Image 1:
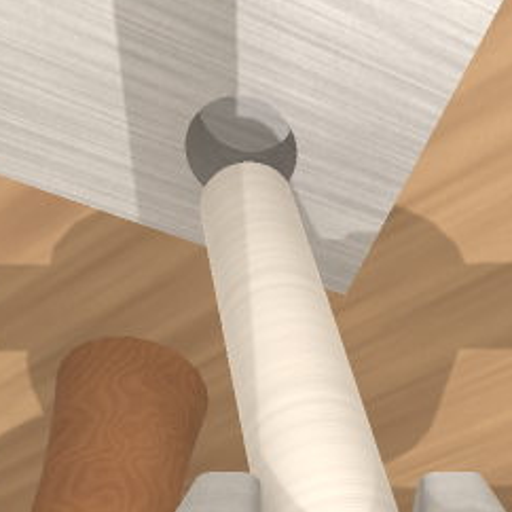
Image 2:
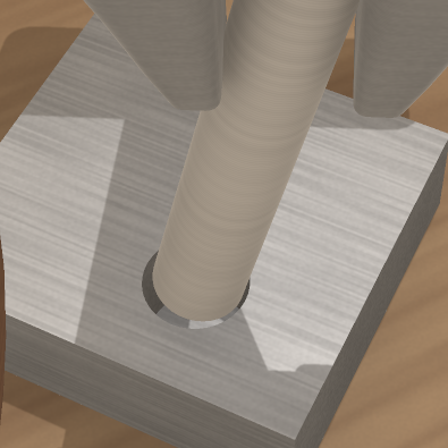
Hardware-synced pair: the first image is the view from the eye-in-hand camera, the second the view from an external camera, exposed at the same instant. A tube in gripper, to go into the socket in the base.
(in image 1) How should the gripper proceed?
Tilt the tube's rear end 12° left, pivoting on its tip. Shift the tube 2 mm left and 5 mm toward the camera. Then slide it straight in.
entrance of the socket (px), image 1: (241, 152)
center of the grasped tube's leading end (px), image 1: (246, 206)
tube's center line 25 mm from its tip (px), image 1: (271, 301)
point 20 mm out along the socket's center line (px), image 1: (232, 217)
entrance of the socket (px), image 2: (195, 281)
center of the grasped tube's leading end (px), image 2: (198, 279)
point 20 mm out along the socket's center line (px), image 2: (192, 215)
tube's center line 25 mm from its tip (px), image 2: (226, 199)
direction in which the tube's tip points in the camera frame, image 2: [-0.19, 0.58, 0.79]
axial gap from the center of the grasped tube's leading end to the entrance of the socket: 8 mm
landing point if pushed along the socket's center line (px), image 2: (200, 306)
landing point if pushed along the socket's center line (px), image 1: (250, 180)
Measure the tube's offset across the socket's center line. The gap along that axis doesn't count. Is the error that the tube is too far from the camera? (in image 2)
No
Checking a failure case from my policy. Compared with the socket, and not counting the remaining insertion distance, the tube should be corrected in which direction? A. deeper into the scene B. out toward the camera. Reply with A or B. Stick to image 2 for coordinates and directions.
A
